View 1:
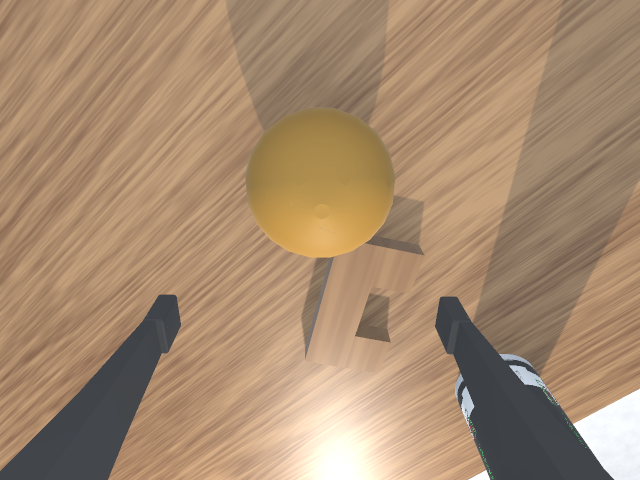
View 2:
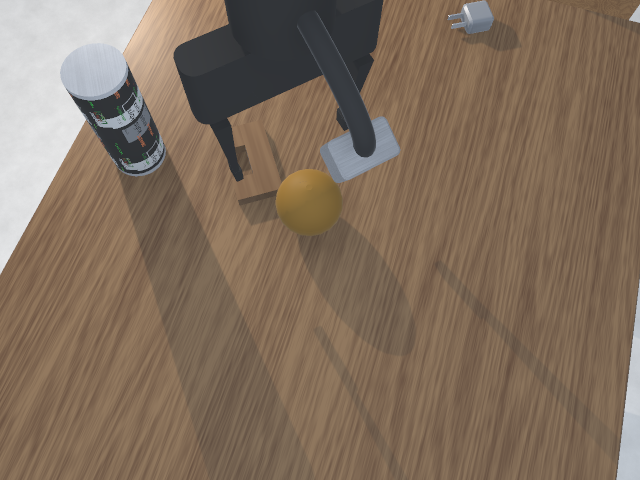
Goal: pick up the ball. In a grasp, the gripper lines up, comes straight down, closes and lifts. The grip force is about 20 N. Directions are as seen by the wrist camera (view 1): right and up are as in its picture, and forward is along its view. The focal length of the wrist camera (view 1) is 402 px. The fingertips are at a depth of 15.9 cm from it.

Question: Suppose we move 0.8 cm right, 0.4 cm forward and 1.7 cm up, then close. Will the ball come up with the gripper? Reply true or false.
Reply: false
